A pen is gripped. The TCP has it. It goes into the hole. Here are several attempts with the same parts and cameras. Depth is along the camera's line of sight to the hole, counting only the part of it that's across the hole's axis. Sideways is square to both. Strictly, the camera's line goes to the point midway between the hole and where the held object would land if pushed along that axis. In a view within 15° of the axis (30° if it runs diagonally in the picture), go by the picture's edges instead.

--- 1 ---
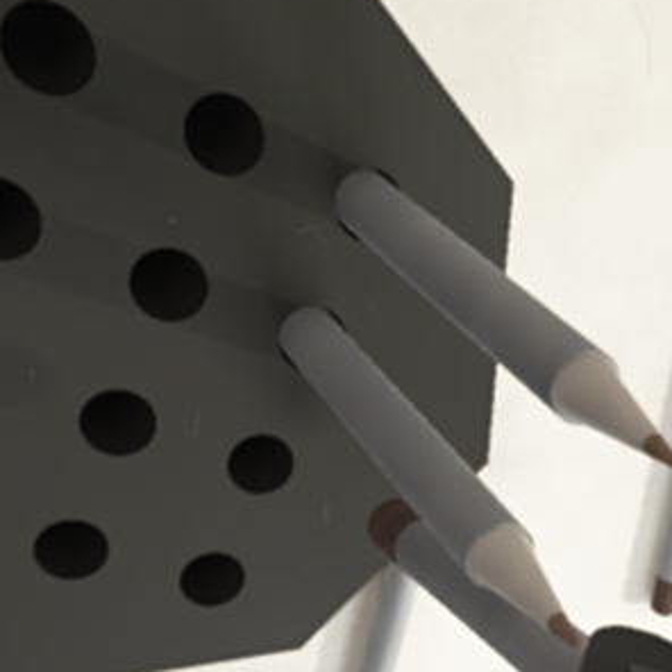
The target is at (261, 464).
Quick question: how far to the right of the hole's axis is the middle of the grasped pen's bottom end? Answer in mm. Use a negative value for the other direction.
10

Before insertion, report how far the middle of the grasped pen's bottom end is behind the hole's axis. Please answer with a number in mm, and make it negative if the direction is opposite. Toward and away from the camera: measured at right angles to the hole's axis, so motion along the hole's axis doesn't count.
7

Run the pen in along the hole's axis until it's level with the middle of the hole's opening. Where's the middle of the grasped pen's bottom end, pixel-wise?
(345, 462)

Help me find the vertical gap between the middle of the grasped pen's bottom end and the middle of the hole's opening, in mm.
19

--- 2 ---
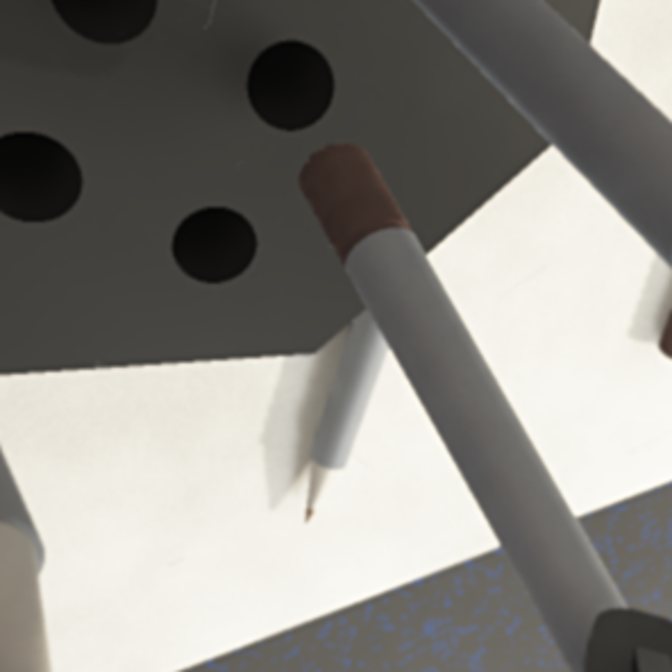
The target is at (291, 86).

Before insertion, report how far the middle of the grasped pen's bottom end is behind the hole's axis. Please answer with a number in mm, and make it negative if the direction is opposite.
2

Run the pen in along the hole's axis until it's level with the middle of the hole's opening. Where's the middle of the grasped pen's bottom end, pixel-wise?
(291, 115)

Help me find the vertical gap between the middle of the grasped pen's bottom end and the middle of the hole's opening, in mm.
10

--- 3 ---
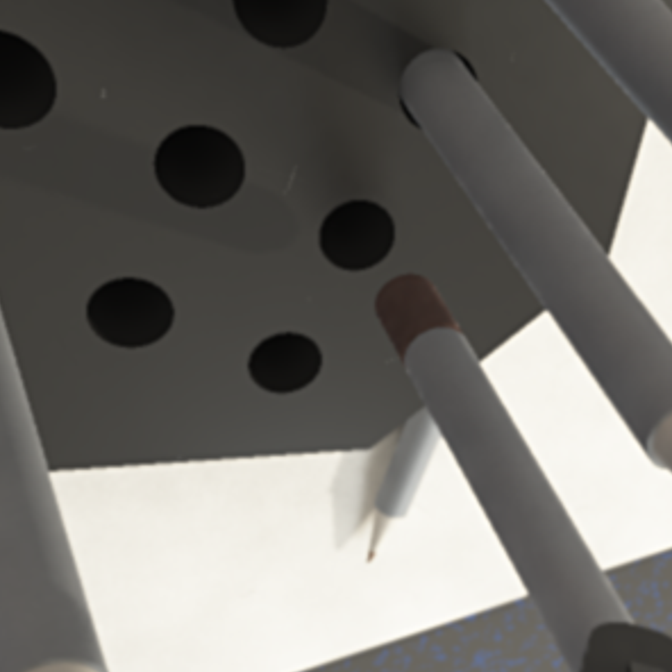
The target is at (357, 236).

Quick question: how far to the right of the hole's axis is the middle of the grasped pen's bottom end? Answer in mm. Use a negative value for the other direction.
1

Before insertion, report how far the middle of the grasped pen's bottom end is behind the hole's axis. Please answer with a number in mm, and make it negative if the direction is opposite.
5

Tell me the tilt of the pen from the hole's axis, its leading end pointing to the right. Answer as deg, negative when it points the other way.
1

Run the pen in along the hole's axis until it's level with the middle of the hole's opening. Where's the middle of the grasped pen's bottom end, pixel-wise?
(384, 264)

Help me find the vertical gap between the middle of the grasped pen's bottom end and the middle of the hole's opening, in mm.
7

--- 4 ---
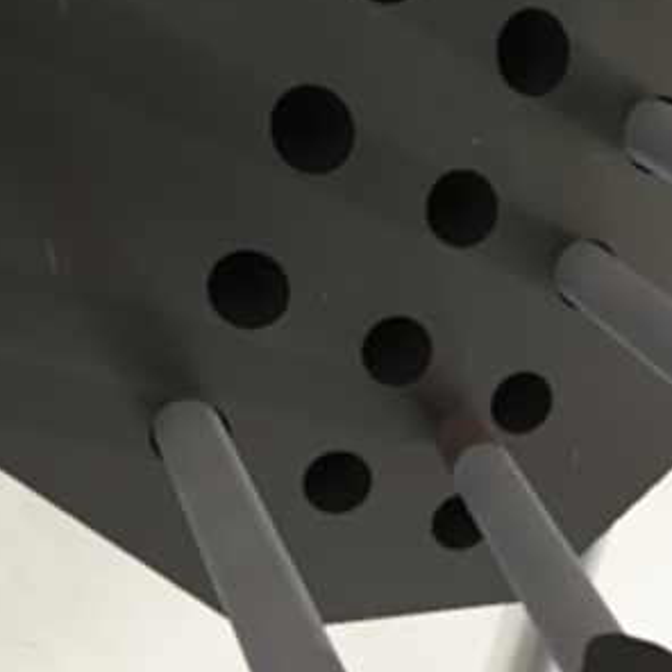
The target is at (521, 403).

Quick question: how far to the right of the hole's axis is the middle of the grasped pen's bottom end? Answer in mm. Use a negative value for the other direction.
-9

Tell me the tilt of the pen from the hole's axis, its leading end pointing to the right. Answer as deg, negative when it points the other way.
4

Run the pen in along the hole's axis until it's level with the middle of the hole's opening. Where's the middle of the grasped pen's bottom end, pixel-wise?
(456, 430)

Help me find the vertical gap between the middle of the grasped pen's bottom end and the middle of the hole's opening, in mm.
2

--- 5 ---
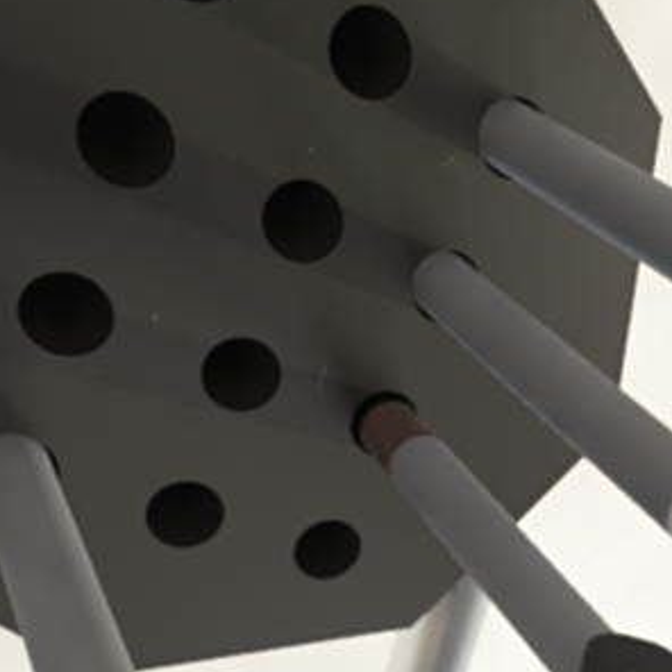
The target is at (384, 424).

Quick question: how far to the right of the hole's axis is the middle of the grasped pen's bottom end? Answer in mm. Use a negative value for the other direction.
0

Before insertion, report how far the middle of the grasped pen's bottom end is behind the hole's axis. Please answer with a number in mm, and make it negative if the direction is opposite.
0

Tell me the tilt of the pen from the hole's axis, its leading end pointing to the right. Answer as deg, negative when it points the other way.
0

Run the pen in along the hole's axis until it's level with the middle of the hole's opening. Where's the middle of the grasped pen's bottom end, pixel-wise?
(384, 424)

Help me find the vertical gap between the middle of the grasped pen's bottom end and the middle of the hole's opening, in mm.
1
